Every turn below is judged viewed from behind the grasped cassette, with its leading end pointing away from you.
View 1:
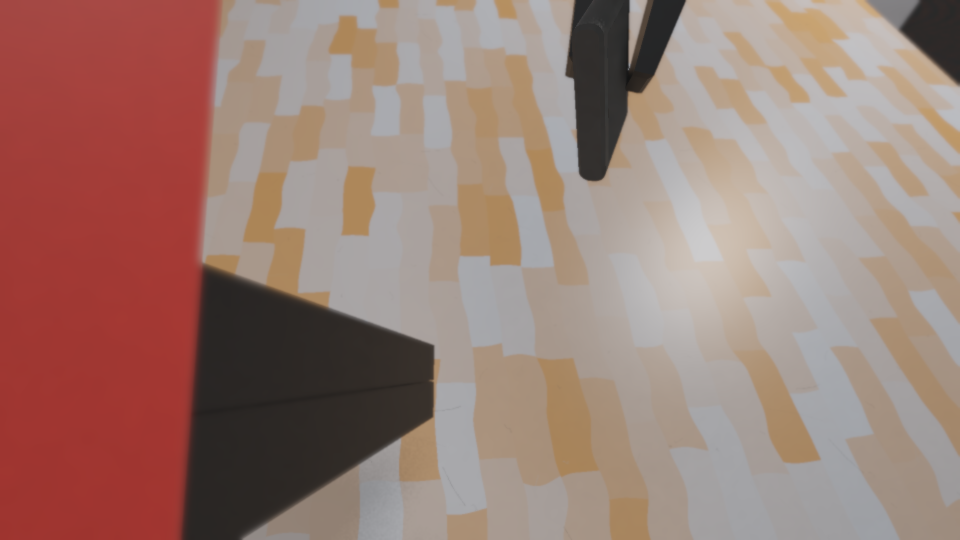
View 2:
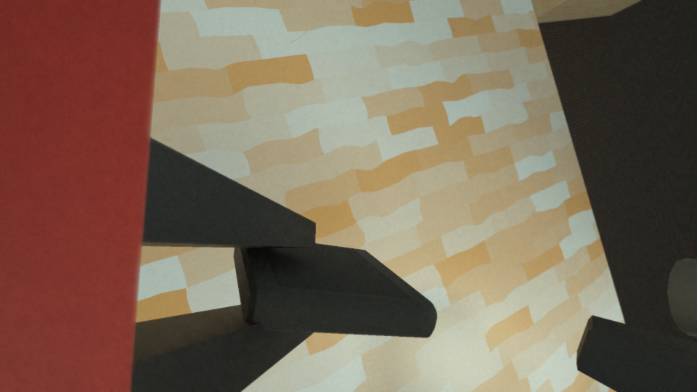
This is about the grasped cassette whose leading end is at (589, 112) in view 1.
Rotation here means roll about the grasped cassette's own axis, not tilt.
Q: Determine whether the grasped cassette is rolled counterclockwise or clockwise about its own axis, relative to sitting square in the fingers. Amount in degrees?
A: Clockwise, 17°
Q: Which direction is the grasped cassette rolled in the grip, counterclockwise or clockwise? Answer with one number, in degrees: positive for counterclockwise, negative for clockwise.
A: -17
